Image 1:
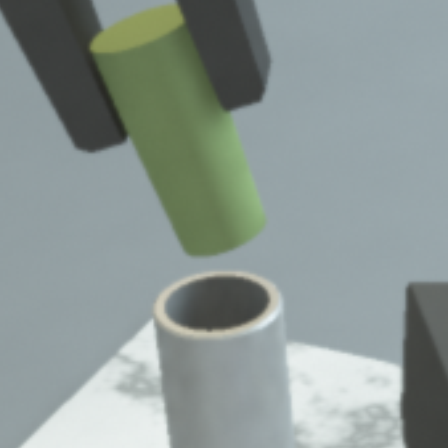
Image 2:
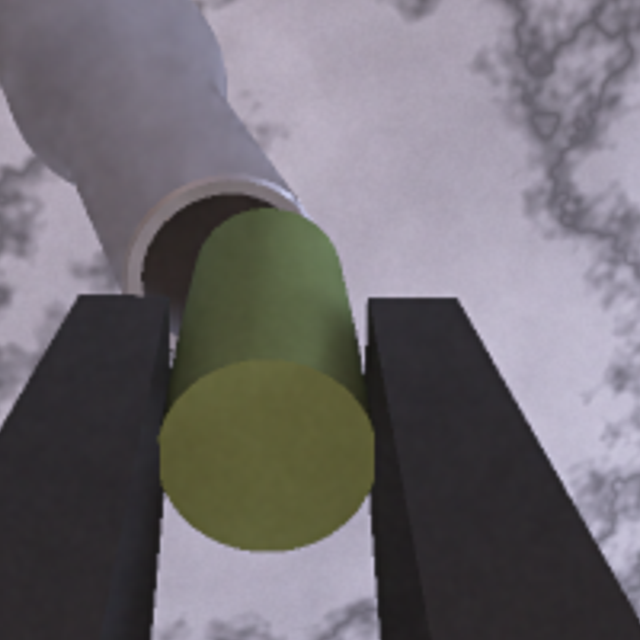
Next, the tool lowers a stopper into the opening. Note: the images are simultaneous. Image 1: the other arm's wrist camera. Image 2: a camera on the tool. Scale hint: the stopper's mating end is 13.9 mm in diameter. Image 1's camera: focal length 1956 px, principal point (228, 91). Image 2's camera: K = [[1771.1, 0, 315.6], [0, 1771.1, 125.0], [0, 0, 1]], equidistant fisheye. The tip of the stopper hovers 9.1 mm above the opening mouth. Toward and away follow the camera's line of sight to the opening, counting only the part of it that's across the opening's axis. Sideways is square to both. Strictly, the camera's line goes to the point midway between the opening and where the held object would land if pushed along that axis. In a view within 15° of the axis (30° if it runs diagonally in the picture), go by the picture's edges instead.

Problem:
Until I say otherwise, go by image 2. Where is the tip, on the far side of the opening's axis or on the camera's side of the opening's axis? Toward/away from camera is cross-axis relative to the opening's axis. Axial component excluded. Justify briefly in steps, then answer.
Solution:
Image 2: tip at (268, 277), opening at (223, 270)
Image 1: tip at (224, 233), opening at (217, 302)
Let g be the gap along the axis, d the offset away from image 2's camera, and s the offset to the right in image 2
s ≈ 3.0 mm
In image 2 it looks 2.3 mm out along the axis: 0.48 g + 0.88 d - 0.02 s = 2.3
In image 1 it looks 9.4 mm out along the axis: 0.86 g - 0.48 d + 0.18 s = 9.4
Solving: g = 9.0 mm, d = -2.3 mm
Answer: Camera's side

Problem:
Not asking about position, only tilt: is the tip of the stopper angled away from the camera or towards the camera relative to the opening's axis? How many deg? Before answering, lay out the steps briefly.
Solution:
Tip at (268, 277)
30 mm back along its center line: (267, 442)
If it were straight, that would be at (381, 457)
The difference has a component of 62.2 px towards the camera
At about 11.86 px/mm, that's 62.2 / 11.86 = 5.2 mm
Its back end leans asin(5.2 / 30) = 10° that way, so its tip points away from the camera
Answer: 10° away

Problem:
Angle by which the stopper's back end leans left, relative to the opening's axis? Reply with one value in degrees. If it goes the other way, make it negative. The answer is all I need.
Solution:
+12

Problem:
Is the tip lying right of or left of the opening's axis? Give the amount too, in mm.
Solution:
3.0 mm right

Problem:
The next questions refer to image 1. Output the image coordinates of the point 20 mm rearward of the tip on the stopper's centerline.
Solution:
(173, 108)

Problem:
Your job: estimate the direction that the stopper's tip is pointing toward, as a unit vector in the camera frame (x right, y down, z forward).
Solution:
[0.34, 0.88, 0.33]

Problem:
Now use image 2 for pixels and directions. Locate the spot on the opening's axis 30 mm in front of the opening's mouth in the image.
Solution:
(319, 438)

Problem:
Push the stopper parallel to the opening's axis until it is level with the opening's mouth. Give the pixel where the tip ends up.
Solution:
(241, 234)

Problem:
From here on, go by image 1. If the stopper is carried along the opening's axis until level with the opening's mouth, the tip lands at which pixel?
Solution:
(230, 289)

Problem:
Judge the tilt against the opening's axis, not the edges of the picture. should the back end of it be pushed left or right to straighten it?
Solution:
right
